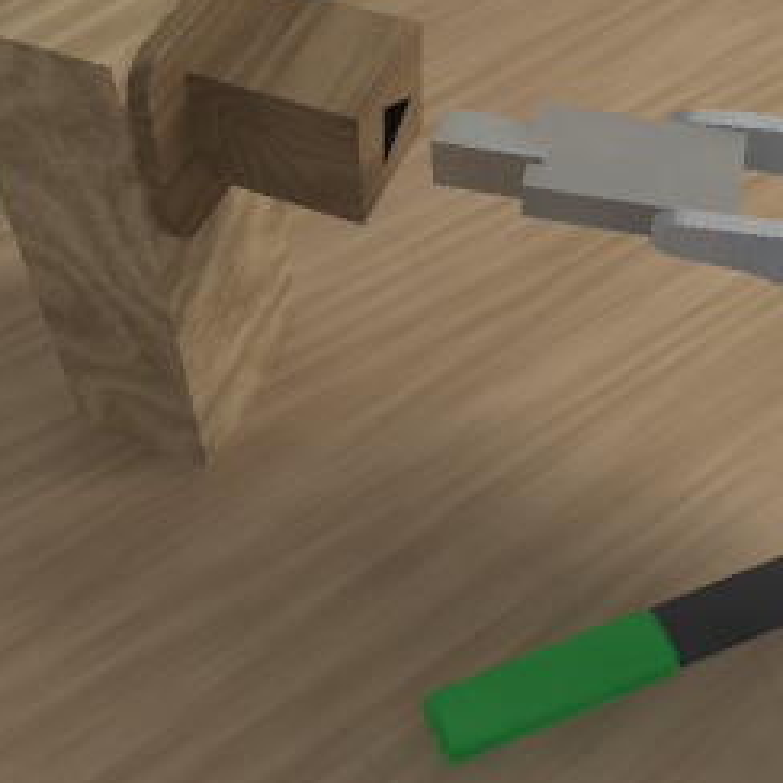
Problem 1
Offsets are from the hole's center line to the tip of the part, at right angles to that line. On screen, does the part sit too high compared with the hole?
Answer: No
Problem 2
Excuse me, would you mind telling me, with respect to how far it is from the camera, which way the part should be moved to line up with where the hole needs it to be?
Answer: Farther from the camera
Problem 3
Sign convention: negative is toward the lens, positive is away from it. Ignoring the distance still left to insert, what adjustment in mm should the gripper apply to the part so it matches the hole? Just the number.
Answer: 8.7
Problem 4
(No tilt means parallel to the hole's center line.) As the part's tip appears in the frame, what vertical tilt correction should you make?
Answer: Tip tilted up
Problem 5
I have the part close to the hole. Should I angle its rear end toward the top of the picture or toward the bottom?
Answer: Bottom
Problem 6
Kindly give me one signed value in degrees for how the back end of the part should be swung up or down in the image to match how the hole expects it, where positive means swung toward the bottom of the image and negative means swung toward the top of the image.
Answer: +7°
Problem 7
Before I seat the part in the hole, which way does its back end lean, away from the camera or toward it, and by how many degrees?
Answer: Away from the camera, by 7 degrees.
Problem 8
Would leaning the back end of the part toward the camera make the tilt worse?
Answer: No
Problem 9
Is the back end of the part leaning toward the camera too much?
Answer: No
